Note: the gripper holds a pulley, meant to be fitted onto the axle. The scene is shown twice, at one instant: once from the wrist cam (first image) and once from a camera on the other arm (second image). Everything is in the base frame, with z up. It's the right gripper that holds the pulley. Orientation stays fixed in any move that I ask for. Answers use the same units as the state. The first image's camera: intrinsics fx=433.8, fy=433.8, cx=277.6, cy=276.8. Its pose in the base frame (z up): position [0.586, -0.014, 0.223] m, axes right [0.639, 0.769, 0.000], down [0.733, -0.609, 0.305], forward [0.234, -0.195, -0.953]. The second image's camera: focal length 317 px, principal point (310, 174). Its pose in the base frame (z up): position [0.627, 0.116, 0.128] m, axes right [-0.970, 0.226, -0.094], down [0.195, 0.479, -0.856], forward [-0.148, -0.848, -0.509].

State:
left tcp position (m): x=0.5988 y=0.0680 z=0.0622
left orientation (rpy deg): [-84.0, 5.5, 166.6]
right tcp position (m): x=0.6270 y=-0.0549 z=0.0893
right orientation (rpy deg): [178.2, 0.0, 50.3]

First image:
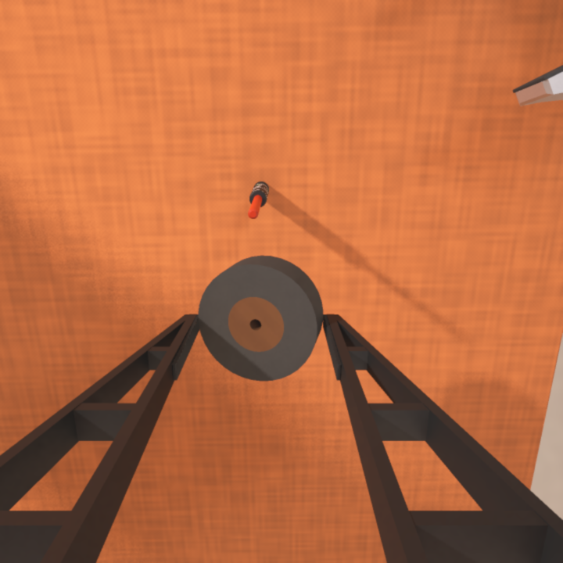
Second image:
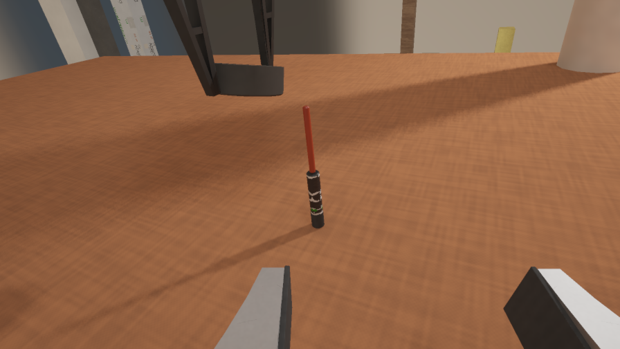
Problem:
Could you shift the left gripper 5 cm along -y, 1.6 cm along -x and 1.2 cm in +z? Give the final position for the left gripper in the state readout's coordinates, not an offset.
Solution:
x=0.5828 y=0.0180 z=0.0742
